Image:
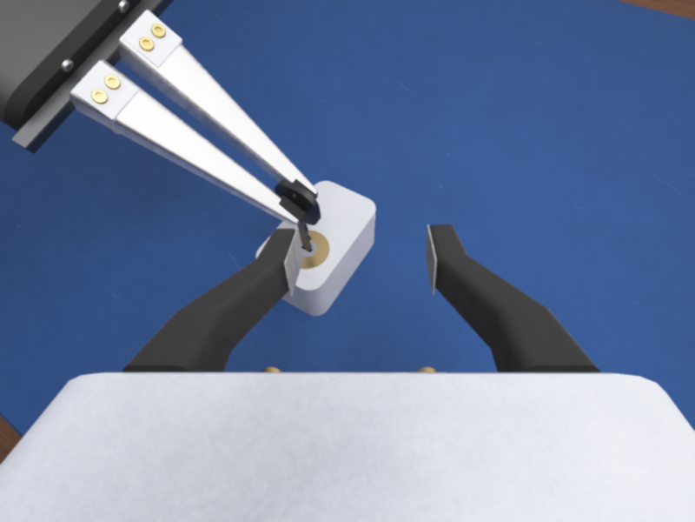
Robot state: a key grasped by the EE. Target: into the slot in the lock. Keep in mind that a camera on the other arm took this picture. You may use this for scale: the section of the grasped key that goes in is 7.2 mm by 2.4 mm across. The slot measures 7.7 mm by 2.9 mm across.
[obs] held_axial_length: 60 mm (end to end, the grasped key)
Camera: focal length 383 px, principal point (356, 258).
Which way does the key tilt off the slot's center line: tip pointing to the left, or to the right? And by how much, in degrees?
Right, 0.8°

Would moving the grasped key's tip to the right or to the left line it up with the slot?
Left

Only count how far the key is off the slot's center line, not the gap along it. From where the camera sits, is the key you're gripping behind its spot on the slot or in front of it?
In front

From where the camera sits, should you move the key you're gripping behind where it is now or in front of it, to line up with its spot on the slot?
Behind

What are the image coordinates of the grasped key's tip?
(308, 248)

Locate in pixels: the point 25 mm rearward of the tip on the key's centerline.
(303, 226)

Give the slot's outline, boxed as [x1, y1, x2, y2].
[300, 244, 313, 252]

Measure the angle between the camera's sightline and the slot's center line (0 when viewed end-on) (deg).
33.9°

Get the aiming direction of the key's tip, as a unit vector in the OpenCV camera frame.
[0.02, 0.51, 0.86]

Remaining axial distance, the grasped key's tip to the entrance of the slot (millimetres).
6.4 mm

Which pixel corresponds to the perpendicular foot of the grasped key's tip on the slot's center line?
(305, 243)

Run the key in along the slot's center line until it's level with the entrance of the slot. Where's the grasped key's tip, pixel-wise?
(309, 254)

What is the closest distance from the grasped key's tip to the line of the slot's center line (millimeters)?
4.9 mm
